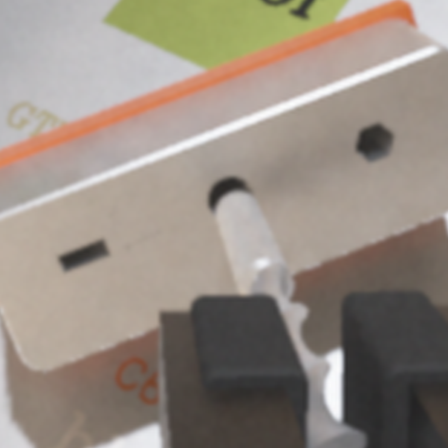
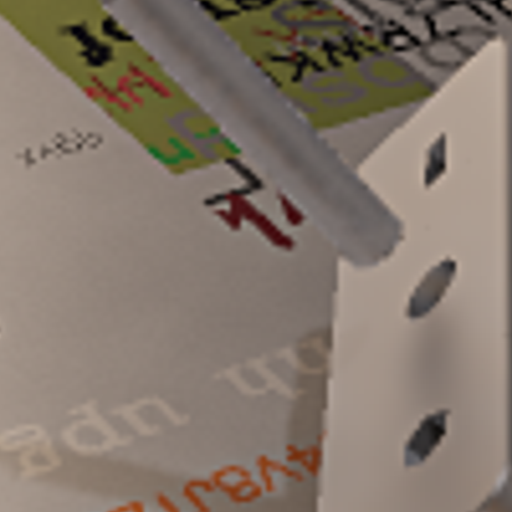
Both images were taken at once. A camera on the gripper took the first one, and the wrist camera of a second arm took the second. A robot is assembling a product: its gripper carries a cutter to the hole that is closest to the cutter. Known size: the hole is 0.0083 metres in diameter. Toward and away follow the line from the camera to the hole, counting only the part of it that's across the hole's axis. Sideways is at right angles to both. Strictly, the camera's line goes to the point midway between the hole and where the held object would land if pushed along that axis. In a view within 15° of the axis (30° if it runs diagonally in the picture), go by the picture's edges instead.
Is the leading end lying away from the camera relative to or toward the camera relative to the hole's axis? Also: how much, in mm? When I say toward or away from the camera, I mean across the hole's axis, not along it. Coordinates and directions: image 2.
0 mm
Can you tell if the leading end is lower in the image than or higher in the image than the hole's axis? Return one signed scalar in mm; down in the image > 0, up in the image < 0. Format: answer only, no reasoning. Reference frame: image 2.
0
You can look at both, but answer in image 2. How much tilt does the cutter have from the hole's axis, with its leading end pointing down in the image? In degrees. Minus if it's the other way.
9
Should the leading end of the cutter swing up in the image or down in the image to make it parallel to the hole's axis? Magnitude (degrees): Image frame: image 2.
Up, 9°
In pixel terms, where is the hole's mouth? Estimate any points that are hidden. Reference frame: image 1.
(230, 198)
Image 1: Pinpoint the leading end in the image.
(237, 212)
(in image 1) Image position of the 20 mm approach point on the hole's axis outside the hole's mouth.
(252, 241)
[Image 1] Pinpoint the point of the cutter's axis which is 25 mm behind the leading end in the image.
(253, 252)
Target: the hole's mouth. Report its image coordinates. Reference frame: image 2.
(430, 289)
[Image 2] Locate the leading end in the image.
(382, 249)
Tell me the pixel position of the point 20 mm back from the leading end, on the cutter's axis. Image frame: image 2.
(264, 124)
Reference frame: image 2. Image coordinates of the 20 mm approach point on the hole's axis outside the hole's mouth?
(297, 188)
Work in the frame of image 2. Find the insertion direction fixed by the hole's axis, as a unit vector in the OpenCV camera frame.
[0.75, 0.51, 0.42]
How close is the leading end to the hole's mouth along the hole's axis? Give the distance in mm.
8 mm
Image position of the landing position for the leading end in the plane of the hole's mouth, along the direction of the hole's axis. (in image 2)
(432, 287)
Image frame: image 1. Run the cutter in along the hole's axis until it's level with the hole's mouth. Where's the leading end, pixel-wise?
(229, 197)
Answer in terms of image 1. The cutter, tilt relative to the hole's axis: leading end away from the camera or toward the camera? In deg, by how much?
Away, 9°
